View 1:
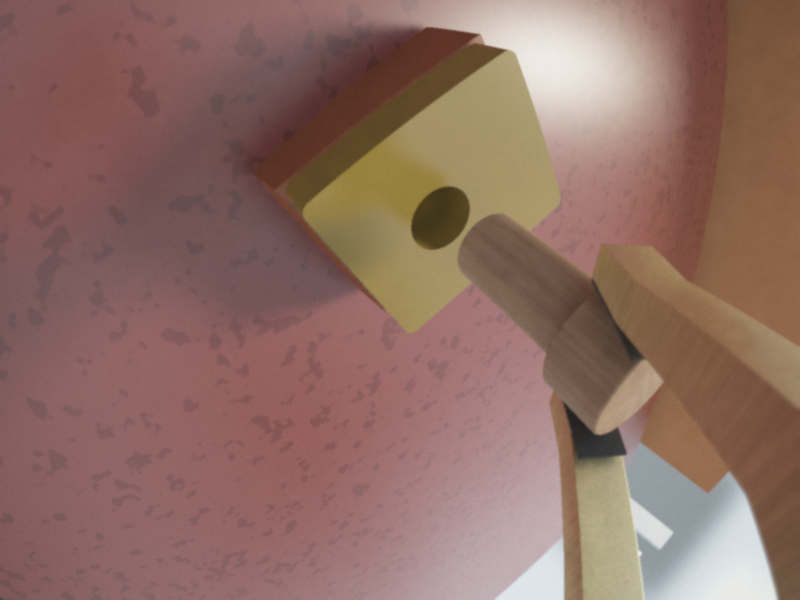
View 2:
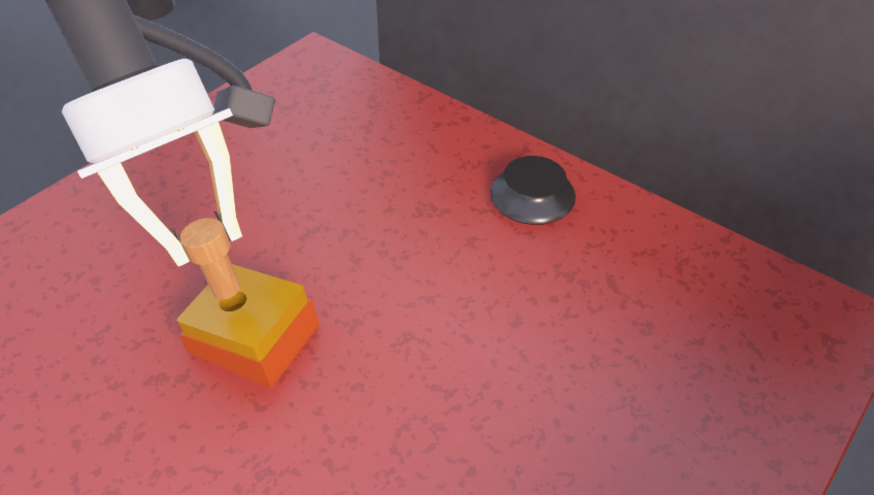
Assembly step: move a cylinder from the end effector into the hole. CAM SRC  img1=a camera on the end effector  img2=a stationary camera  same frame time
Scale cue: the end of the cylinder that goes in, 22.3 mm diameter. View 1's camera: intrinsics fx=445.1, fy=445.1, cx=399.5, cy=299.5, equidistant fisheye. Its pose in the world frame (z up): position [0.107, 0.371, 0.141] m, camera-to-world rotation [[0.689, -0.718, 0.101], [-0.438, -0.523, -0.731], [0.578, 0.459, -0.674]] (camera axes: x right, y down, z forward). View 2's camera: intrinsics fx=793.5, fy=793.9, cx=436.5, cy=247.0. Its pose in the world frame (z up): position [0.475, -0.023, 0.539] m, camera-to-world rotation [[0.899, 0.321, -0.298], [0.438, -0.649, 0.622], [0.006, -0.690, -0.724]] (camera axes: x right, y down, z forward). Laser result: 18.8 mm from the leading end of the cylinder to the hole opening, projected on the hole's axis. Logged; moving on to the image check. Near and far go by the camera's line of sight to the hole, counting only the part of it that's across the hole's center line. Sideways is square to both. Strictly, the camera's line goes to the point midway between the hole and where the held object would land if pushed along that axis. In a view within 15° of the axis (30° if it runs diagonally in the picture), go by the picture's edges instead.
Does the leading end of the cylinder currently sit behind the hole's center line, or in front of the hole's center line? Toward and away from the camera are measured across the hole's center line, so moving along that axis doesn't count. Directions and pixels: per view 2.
in front

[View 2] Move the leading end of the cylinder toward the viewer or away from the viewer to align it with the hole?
away

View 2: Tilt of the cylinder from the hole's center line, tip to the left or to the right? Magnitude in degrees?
right, 1°

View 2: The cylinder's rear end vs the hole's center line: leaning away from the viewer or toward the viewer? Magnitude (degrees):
away, 1°
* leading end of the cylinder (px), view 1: (488, 247)
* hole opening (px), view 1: (441, 218)
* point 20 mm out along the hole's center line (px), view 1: (479, 248)
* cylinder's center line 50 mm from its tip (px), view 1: (612, 353)
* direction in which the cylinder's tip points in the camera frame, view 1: [-0.47, -0.56, 0.68]
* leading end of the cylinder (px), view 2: (226, 289)
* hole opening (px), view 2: (232, 301)
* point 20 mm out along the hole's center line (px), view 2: (225, 284)
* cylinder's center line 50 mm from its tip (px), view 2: (206, 242)
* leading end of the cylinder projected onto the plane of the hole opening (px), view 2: (233, 305)
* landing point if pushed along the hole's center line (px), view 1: (452, 220)
